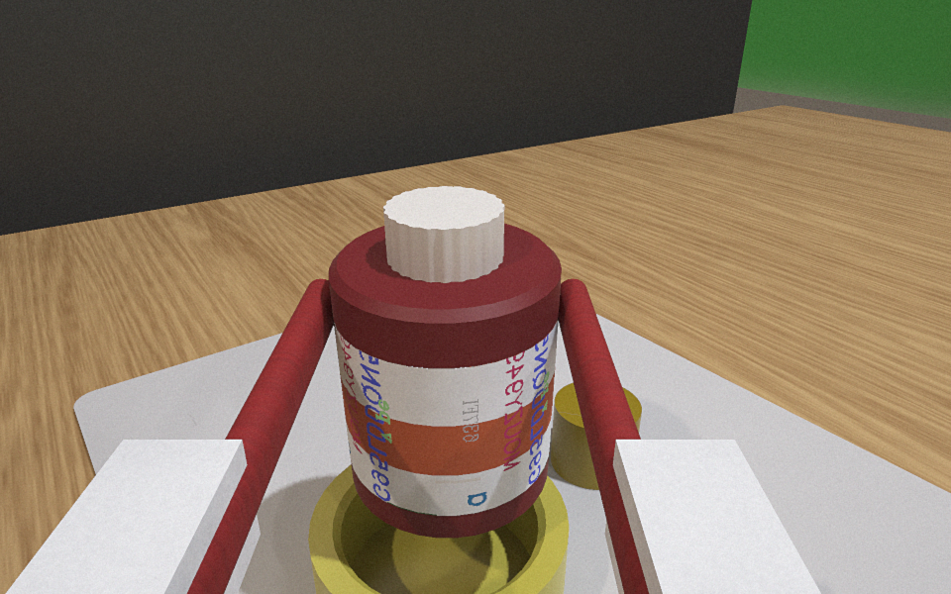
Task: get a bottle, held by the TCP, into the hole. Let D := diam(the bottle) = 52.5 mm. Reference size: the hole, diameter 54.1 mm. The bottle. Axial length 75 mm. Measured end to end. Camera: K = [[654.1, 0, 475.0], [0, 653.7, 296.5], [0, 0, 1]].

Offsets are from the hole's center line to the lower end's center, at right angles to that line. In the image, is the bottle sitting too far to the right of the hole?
Yes
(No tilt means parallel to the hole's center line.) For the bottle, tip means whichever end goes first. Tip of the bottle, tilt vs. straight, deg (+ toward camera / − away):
-2°
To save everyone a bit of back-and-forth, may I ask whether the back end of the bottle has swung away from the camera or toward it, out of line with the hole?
Toward
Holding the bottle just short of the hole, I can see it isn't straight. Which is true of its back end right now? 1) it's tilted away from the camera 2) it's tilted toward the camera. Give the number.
2
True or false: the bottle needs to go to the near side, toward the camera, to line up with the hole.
True
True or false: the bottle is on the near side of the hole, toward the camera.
False
